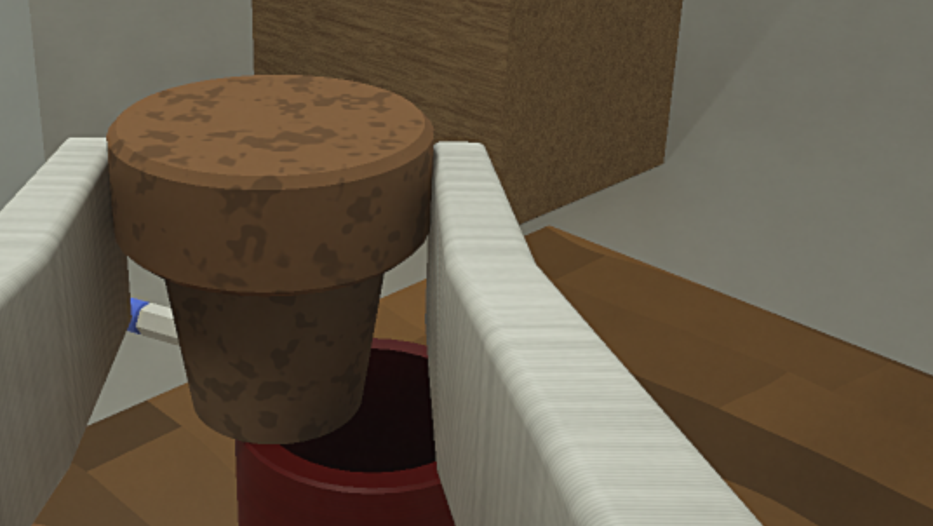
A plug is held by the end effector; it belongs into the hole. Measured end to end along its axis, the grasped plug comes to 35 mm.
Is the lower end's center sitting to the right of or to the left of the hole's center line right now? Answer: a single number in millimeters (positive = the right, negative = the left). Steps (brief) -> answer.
Lower end at (277, 394), hole at (370, 404)
Gap along the axis ≈ 0.2 mm
Pushed straight in, it lands at (277, 395)
Its miss has a component of 92.6 px to the left
Scale that way ≈ 8.45 px/mm
Offset = 92.6 / 8.45 = 11.0 mm
Answer: -11.0

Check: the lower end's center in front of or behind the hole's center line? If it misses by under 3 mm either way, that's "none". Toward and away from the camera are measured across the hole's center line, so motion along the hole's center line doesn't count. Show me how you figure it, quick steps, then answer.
Lower end at (277, 394), hole at (370, 404)
Gap along the axis ≈ 0.2 mm
Pushed straight in, it lands at (277, 395)
Its miss has a component of 10.5 px away from the viewer
Scale that way ≈ 4.7 px/mm
Offset = 10.5 / 4.7 = 2.2 mm
Answer: none

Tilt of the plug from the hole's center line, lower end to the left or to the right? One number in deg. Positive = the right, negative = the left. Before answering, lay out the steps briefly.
Lower end at (277, 394)
30 mm back along its center line: (272, 159)
If it were straight, that would be at (272, 159)
The difference has a component of 0.0 px to the left
At about 9.19 px/mm, that's 0.0 / 9.19 = 0.0 mm
Its tail end leans asin(0.0 / 30) = 0° that way
Answer: 0

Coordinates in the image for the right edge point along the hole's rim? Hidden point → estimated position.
(479, 403)

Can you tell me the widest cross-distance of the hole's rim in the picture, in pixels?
221 px

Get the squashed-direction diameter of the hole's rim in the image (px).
123 px

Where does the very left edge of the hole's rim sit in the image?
(260, 406)

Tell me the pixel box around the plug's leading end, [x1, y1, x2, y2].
[192, 351, 361, 443]

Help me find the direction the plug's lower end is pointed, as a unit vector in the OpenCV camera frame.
[-0.01, 0.93, 0.38]

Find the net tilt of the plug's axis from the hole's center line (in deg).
0°
